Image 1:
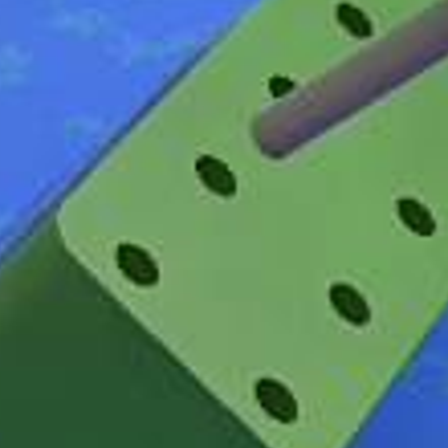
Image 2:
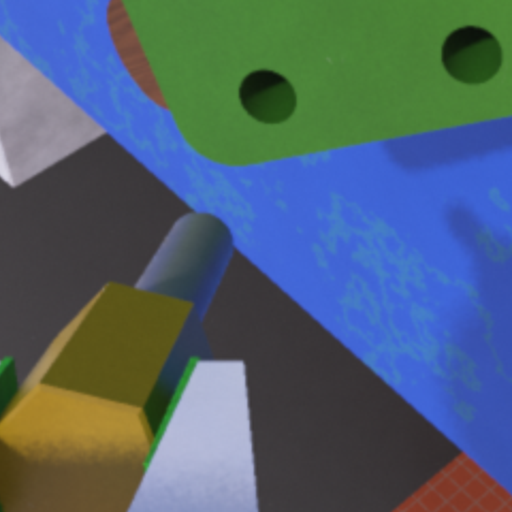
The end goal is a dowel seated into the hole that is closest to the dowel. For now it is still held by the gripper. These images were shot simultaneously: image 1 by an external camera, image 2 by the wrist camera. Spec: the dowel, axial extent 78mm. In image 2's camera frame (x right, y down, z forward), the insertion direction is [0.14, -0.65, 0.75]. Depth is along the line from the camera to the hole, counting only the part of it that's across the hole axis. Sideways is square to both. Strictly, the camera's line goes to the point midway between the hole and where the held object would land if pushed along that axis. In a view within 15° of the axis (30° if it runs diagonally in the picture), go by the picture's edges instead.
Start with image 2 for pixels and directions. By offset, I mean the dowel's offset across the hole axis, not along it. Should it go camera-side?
Yes.
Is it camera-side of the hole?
No.
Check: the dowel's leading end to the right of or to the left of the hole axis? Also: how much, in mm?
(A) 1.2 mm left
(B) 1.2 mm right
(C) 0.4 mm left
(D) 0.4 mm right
B
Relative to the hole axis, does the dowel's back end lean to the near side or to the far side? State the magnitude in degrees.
18 degrees to the near side
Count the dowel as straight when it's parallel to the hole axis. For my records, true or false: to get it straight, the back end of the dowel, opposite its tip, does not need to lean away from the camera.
False
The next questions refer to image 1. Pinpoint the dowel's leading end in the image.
(262,140)
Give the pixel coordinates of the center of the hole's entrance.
(137,265)
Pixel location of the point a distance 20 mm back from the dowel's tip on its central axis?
(349,85)
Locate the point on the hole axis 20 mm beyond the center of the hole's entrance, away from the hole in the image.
(197,207)
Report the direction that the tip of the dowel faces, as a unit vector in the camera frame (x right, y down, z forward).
[-0.73, 0.52, 0.45]
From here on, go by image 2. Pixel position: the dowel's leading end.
(202,240)
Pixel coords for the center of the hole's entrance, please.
(267,97)
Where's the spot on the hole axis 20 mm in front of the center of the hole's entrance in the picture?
(239,152)
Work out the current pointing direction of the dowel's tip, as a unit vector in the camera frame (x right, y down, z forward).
[0.00, -0.42, 0.91]
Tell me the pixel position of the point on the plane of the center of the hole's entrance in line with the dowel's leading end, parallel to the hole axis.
(269,109)
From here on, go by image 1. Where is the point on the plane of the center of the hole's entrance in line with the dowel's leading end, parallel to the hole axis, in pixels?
(130,268)
